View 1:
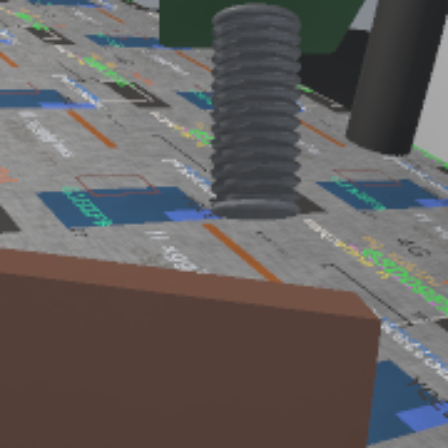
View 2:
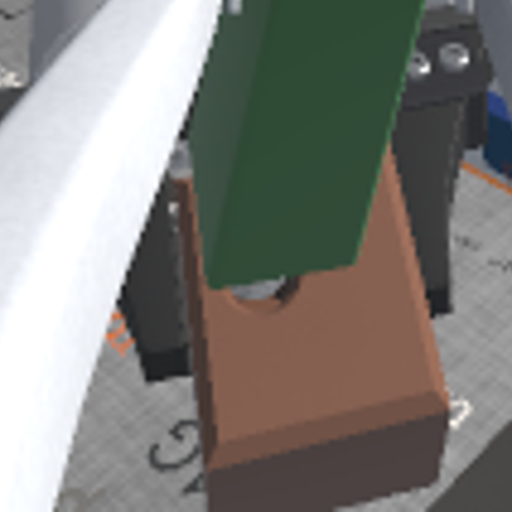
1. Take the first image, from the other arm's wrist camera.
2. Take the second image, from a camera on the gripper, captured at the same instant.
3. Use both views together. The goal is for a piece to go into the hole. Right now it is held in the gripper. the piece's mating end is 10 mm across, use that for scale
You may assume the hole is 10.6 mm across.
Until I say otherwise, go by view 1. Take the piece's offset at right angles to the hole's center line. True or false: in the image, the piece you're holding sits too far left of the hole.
False
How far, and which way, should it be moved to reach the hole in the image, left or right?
1 mm left
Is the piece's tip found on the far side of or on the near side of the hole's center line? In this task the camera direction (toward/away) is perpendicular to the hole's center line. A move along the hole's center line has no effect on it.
far side
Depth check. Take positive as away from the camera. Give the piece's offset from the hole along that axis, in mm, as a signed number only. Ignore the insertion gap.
+3
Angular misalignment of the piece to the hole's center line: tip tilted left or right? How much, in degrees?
6° right
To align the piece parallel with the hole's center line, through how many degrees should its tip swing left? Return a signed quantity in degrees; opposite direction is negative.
6
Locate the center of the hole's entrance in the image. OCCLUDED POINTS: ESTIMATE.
[234, 286]
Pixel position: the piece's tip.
[255, 214]
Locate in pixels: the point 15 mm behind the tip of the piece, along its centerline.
[256, 78]
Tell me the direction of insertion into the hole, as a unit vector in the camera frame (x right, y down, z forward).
[-0.12, 0.99, -0.05]
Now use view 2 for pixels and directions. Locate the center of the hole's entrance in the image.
[260, 269]
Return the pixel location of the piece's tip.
[254, 265]
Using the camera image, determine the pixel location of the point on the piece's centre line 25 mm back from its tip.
[273, 184]
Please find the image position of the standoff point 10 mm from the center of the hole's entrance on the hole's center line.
[260, 239]
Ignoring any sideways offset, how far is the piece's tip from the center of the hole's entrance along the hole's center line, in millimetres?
8 mm
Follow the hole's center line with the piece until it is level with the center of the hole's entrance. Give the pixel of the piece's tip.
[254, 289]
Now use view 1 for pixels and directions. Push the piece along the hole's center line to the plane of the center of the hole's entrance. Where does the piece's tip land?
[246, 289]
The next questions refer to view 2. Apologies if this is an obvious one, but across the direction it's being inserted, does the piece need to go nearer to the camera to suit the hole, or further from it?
further
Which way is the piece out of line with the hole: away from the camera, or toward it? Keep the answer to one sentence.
It is out of line toward the camera.
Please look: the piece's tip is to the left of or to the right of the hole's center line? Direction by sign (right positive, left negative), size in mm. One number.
-1
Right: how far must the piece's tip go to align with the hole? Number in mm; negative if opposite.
1
